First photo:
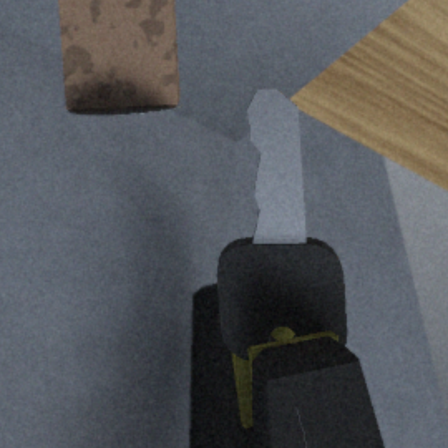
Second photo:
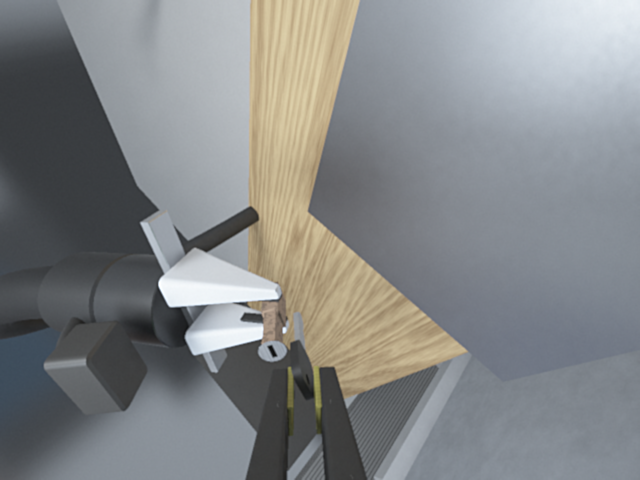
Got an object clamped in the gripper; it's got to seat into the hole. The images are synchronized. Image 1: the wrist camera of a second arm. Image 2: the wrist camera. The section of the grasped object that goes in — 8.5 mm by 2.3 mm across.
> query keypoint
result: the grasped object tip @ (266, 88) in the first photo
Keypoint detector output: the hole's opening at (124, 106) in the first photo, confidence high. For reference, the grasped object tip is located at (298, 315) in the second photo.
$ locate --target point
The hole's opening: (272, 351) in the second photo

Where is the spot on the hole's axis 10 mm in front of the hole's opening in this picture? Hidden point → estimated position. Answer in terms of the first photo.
(130, 186)
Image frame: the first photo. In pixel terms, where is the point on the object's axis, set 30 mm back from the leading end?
(279, 283)
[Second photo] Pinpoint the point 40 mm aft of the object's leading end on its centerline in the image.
(304, 385)
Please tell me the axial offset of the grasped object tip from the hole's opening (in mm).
0.8 mm
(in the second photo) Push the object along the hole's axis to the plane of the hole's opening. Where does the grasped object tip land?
(298, 313)
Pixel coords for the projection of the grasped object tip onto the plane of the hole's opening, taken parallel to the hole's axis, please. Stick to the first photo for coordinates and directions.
(266, 82)
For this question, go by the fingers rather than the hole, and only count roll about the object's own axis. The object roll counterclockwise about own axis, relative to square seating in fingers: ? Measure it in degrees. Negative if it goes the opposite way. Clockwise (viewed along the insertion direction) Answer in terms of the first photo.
19.7
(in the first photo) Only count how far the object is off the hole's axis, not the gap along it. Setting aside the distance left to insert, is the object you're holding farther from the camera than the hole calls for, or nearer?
Farther
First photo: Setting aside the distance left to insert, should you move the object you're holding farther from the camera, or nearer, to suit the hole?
Nearer
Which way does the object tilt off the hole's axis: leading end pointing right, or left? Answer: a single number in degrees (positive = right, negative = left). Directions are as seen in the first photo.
-1.2
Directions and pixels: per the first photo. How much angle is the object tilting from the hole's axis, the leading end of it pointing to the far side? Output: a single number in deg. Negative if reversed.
-0.6
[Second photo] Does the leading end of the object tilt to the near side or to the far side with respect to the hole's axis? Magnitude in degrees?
Far side, 1.3 degrees
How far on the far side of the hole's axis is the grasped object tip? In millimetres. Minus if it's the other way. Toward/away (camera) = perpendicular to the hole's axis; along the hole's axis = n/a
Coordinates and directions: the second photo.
-23.9
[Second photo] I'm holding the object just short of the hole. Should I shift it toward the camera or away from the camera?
I should shift it away from the camera.
